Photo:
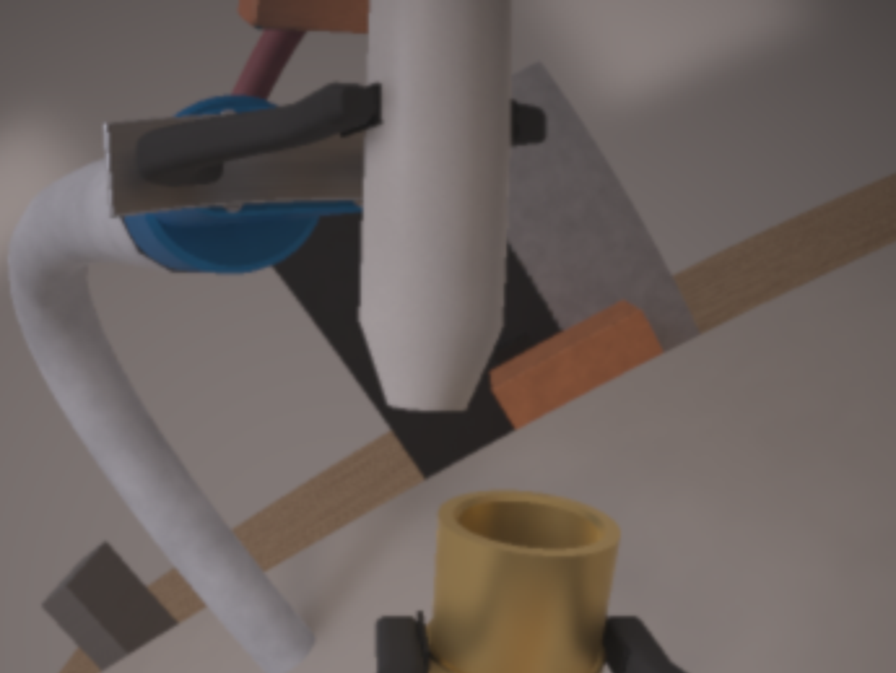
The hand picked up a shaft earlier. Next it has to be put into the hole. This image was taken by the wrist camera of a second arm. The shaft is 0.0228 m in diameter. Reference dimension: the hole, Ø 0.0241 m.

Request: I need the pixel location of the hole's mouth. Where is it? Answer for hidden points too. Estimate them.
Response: [529, 518]
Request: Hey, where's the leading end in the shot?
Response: [426, 405]
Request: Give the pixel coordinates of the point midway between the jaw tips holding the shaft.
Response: [450, 109]
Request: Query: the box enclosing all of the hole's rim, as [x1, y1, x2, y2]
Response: [458, 495, 600, 546]
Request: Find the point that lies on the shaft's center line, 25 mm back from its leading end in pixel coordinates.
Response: [433, 255]
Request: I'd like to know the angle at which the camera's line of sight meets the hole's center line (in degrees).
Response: 71
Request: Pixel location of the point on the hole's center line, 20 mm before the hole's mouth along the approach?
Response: [540, 401]
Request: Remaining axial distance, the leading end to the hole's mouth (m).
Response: 0.0174 m
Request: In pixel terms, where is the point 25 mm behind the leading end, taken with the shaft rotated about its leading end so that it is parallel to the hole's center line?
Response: [430, 254]
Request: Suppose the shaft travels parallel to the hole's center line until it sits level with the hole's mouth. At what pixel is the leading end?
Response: [423, 504]
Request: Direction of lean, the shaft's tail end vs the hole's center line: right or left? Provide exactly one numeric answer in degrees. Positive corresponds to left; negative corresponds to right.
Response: -1
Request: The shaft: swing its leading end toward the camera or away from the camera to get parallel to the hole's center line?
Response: away
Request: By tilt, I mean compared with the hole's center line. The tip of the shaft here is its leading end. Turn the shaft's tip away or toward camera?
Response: away
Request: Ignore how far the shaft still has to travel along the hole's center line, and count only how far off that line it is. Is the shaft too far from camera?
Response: Yes
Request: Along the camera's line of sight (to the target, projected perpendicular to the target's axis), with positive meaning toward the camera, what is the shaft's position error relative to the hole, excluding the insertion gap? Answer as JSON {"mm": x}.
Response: {"mm": -3.0}
